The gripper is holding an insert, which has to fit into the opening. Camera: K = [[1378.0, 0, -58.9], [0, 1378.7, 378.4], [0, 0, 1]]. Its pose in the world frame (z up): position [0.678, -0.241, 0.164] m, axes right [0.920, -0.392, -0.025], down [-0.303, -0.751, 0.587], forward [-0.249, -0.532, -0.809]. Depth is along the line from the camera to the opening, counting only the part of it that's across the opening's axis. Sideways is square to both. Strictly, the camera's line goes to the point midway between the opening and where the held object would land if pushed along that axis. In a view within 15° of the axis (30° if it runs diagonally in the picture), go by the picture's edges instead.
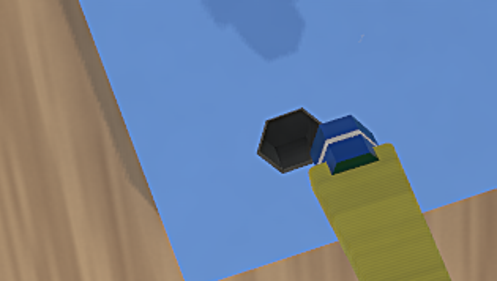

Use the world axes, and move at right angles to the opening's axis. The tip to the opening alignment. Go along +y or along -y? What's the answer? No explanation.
-y
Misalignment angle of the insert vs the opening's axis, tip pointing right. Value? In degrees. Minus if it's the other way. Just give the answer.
0
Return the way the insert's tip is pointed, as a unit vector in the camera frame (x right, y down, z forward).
[0.03, -0.58, 0.81]
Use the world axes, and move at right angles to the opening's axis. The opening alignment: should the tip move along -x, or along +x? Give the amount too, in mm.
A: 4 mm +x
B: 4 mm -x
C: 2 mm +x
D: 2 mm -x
B
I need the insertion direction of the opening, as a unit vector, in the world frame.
[0.00, 0.00, -1.00]
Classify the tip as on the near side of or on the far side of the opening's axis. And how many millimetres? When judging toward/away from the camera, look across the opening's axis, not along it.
4 mm to the near side
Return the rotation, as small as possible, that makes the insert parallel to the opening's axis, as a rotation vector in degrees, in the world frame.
[0, 0, 0]
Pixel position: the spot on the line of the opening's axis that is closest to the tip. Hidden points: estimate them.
(312, 190)
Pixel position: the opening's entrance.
(292, 141)
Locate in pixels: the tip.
(340, 141)
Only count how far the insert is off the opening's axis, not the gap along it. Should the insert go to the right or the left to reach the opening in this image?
The left
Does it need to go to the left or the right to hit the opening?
left
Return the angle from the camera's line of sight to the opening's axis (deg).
29
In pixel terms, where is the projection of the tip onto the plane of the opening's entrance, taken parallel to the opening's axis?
(318, 94)
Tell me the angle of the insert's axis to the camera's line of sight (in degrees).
29
